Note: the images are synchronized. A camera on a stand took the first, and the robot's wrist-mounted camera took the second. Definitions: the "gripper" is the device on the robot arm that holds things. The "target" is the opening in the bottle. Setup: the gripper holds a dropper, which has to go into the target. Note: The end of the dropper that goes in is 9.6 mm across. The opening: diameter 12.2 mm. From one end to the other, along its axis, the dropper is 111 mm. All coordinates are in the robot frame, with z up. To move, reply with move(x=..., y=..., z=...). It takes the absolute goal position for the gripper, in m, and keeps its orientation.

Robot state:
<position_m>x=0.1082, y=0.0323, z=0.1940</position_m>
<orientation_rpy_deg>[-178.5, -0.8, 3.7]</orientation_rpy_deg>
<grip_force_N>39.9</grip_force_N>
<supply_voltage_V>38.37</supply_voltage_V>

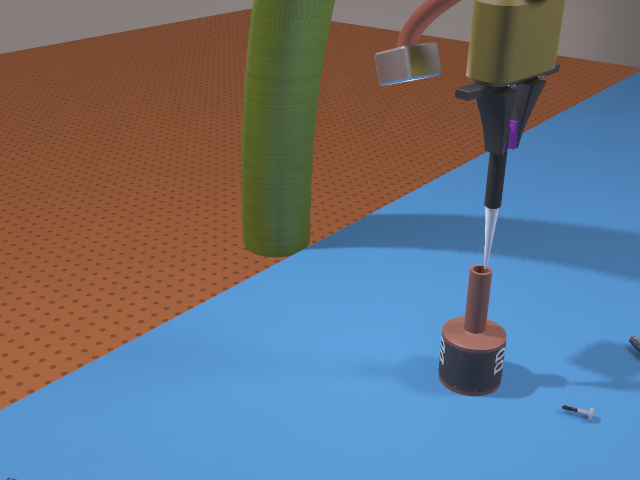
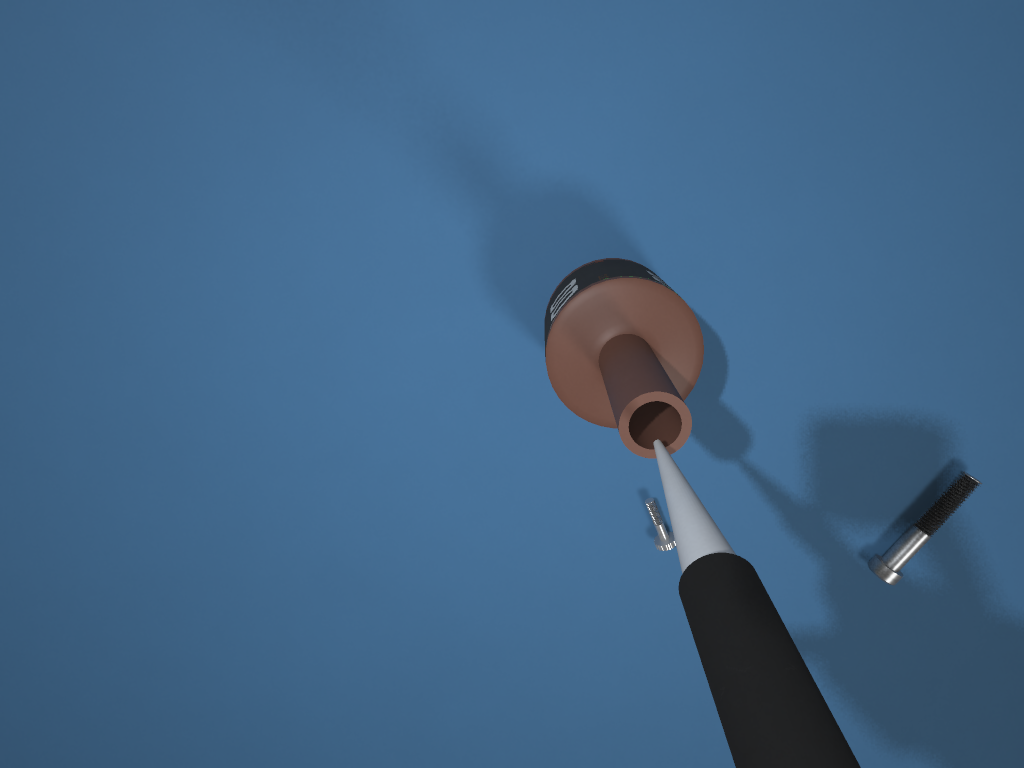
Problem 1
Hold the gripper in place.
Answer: move(x=0.1082, y=0.0323, z=0.1940)
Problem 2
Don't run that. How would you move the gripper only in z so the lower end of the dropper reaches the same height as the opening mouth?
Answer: move(x=0.1082, y=0.0323, z=0.1919)
